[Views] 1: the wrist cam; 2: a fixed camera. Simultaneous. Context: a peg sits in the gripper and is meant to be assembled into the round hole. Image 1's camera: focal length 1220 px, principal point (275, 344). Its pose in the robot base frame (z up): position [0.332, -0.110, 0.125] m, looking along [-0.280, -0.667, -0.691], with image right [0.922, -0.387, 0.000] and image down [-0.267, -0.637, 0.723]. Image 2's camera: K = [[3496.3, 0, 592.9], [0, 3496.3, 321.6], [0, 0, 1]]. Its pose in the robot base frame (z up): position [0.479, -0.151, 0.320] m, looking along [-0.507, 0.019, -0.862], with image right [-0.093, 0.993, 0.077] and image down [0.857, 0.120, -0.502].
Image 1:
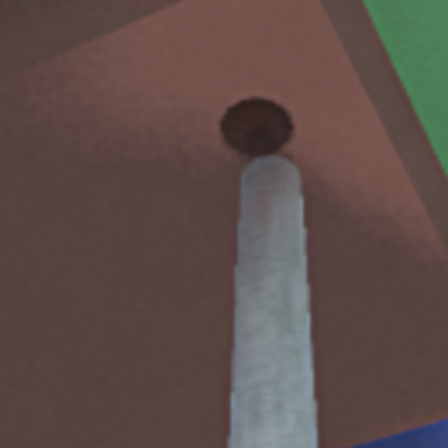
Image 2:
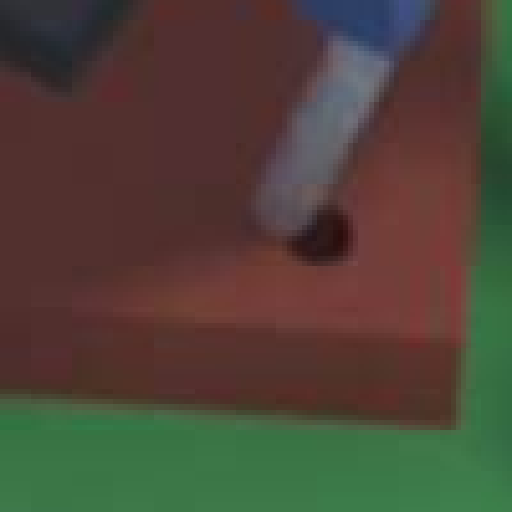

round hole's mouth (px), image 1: (256, 130)
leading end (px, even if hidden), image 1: (270, 180)
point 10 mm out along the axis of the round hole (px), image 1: (255, 200)
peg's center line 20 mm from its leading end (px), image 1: (271, 289)
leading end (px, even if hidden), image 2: (281, 211)
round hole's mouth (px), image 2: (319, 233)
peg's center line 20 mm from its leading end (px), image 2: (326, 121)
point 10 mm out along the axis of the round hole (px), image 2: (320, 177)
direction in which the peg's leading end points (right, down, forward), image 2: [-0.28, 0.38, 0.88]
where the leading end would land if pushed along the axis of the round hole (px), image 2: (281, 227)
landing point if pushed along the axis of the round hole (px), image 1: (270, 160)

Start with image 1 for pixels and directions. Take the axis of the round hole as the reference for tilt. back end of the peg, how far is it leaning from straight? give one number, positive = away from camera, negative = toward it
-14°

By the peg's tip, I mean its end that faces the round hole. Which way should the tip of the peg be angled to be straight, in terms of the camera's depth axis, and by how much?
Toward the camera, 14°

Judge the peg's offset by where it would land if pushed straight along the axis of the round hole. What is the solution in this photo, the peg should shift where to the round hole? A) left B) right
A

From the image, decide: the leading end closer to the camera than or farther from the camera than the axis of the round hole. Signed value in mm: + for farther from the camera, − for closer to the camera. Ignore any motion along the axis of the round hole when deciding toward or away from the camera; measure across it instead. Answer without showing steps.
3.4

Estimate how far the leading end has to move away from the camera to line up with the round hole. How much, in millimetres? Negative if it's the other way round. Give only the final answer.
-3.4

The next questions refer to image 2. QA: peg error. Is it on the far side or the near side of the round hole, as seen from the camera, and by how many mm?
Far side, 0.6 mm

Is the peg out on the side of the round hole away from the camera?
Yes

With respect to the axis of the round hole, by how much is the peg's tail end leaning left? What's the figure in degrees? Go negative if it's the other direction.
-12

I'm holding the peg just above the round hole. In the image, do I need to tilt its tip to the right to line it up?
Yes
